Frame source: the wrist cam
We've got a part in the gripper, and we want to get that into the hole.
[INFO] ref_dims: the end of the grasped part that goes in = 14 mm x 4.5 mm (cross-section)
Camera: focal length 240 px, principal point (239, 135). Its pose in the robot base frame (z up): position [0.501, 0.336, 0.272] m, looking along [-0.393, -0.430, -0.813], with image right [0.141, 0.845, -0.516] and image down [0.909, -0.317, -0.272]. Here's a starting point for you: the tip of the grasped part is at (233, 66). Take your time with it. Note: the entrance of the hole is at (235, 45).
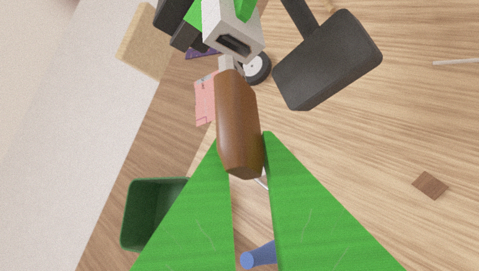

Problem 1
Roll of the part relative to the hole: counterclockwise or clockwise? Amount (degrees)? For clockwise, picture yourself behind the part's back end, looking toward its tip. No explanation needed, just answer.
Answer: clockwise, 23°
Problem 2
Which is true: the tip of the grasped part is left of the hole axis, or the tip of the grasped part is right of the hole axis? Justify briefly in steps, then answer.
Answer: Tip at (233, 66), hole at (235, 45)
Gap along the axis ≈ 8.3 mm
Pushed straight in, it lands at (231, 49)
Its miss has a component of 4.1 px left
Scale that way ≈ 2.65 px/mm
Offset = 4.1 / 2.65 = 1.5 mm
Answer: left
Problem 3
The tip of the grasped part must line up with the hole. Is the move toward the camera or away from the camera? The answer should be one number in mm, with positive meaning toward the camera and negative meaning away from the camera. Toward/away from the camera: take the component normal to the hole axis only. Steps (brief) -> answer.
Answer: Tip at (233, 66), hole at (235, 45)
Gap along the axis ≈ 8.3 mm
Pushed straight in, it lands at (231, 49)
Its miss has a component of 4.2 px away from the camera
Scale that way ≈ 2.08 px/mm
Offset = 4.2 / 2.08 = 2.0 mm
Answer: 2.0
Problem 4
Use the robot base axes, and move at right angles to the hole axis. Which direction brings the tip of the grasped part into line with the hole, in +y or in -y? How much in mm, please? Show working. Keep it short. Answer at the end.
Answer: Move right ≈ 1.5 mm, along [0.04, 0.89, -0.46]
Move away from the camera ≈ -2.0 mm, along [0.07, -0.46, -0.88]
y: 1.5 × 0.89 + -2.0 × -0.46 = 2.3 mm
Answer: +y, 2.3 mm
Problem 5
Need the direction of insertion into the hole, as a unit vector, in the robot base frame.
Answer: [-1.00, 0.00, -0.08]
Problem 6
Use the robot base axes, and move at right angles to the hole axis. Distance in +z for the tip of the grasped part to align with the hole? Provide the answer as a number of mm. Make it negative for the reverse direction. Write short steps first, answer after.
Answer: Move right ≈ 1.5 mm, along [0.04, 0.89, -0.46]
Move away from the camera ≈ -2.0 mm, along [0.07, -0.46, -0.88]
z: 1.5 × -0.46 + -2.0 × -0.88 = 1.1 mm
Answer: 1.1
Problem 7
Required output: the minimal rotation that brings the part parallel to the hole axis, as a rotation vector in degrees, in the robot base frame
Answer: [0, 0, 1]
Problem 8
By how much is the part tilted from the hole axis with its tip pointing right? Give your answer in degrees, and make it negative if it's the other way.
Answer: 1
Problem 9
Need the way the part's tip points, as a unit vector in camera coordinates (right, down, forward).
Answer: [-0.09, -0.89, 0.44]
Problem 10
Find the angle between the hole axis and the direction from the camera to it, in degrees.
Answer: 42°
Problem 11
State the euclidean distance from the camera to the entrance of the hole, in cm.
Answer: 9.6 cm
